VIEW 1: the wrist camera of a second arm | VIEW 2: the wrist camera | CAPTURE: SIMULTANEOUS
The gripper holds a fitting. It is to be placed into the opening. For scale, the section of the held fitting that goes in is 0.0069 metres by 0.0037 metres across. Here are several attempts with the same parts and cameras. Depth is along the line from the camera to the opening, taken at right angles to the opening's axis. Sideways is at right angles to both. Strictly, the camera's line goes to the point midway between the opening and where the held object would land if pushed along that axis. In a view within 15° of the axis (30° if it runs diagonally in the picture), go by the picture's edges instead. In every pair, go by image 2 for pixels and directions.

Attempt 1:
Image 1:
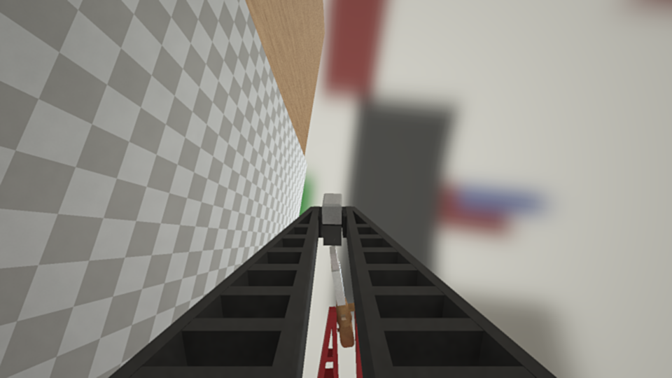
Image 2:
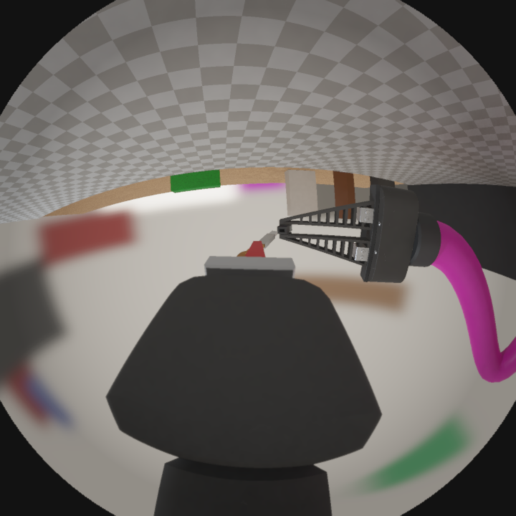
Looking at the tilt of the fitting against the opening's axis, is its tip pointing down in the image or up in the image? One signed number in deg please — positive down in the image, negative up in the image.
-7.1

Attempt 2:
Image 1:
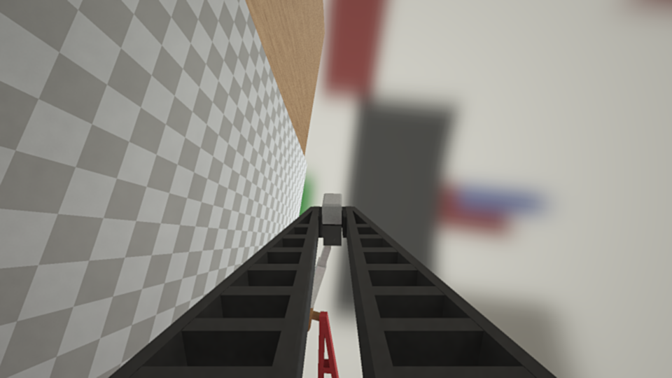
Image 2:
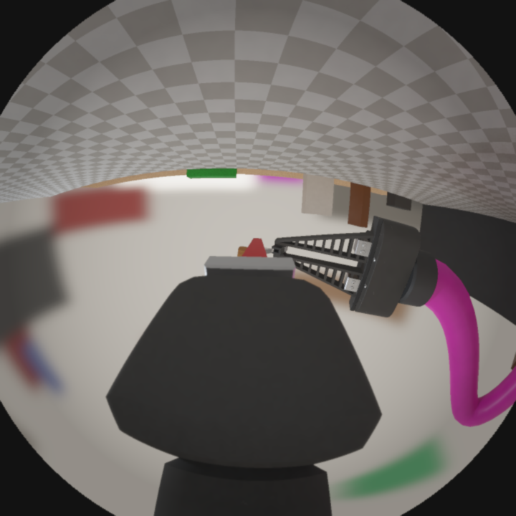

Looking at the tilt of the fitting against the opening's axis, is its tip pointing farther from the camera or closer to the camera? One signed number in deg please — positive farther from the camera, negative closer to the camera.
18.6

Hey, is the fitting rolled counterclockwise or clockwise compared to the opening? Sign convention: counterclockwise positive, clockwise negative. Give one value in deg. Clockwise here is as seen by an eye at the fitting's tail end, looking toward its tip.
0.6

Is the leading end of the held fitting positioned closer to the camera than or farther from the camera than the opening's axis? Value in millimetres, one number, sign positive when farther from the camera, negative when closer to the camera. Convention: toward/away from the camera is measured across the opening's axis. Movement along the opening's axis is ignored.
0.9

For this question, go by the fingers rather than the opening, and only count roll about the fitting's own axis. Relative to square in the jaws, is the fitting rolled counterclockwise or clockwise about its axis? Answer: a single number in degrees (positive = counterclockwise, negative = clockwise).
-1.5
